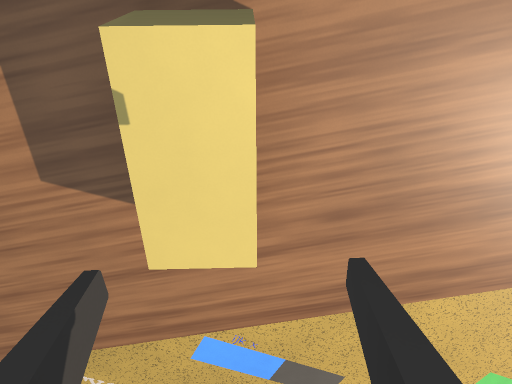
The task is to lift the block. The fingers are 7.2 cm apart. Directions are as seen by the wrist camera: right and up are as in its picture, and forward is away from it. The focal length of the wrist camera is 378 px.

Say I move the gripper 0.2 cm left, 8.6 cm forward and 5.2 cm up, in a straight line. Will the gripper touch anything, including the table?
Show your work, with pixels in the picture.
Path of the gripper's tip: [225, 276] to [234, 139]
Height above the table: 10.6 cm to 0.5 cm
After 5.8 cm, a finger hits the block at [141, 194].
Answer: Yes.

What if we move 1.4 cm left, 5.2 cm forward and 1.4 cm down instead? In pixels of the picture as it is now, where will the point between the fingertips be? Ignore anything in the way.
[202, 281]

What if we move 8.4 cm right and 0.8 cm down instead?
[508, 302]

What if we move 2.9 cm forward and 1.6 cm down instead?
[232, 301]

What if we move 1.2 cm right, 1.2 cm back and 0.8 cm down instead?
[268, 317]
